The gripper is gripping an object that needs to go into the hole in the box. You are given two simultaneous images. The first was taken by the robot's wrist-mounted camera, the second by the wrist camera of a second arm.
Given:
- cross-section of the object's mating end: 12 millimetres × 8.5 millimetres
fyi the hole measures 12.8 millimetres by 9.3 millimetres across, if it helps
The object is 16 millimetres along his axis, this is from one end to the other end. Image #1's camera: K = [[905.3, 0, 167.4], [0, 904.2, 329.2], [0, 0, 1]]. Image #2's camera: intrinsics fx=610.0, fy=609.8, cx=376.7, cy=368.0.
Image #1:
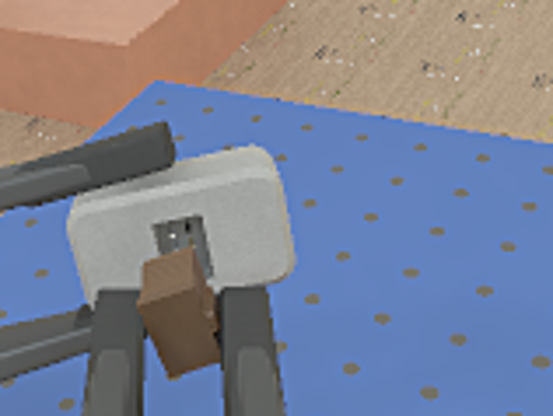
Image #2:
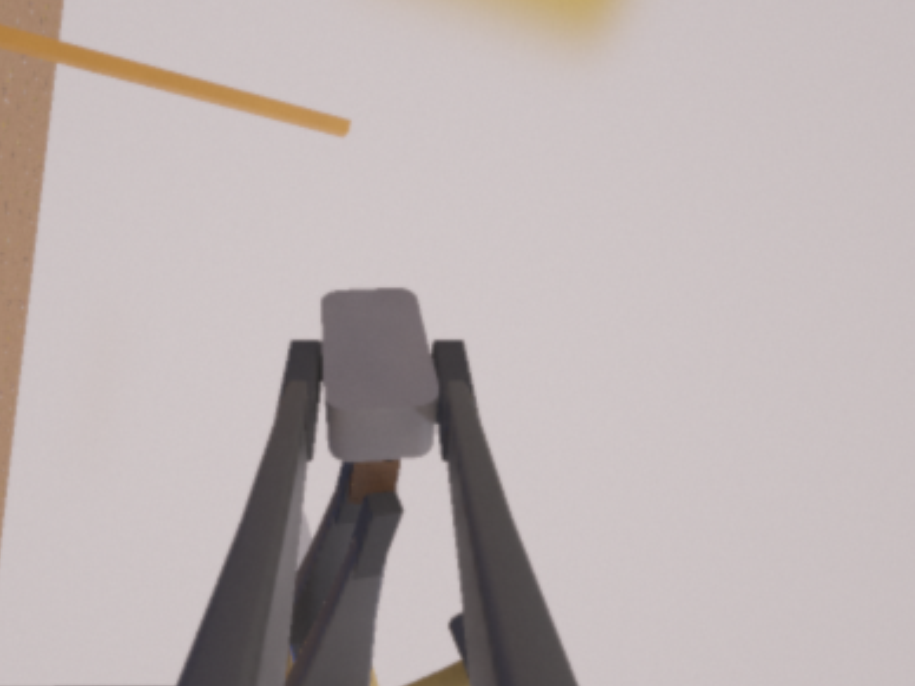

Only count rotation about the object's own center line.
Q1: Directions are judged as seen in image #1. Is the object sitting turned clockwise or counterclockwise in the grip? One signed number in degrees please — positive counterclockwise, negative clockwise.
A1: 20
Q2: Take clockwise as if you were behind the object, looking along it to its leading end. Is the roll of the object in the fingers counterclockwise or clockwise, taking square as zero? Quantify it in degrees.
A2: Counterclockwise, 20°
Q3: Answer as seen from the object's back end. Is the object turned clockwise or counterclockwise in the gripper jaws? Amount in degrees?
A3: Counterclockwise, 20°
